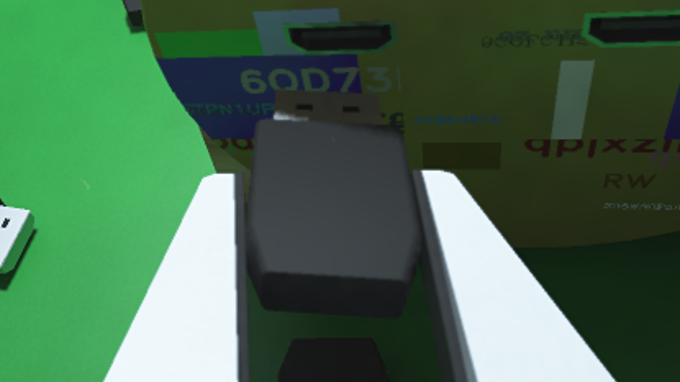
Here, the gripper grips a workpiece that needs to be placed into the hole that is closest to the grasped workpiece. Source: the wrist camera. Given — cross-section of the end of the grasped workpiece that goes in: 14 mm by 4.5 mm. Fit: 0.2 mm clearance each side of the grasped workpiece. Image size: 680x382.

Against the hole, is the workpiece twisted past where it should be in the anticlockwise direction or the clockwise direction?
clockwise
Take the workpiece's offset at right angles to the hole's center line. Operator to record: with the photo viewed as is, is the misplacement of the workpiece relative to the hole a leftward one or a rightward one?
Leftward
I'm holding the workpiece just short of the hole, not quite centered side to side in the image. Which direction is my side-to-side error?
Leftward.
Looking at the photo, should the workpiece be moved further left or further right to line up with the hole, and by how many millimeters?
Further right, 1.1 mm
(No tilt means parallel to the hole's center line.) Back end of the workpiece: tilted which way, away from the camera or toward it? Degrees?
Toward the camera, 16.8°
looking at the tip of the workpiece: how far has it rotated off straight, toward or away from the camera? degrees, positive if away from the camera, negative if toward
+16.8°
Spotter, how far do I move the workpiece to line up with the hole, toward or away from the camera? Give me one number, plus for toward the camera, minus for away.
+4.0 mm
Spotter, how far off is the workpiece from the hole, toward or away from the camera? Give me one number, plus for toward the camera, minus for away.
-4.0 mm
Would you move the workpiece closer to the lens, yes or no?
Yes
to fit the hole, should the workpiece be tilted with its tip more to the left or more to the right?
right
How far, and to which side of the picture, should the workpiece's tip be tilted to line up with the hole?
4.8° to the right
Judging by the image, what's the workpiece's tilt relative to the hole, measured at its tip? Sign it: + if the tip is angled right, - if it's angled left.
-4.8°
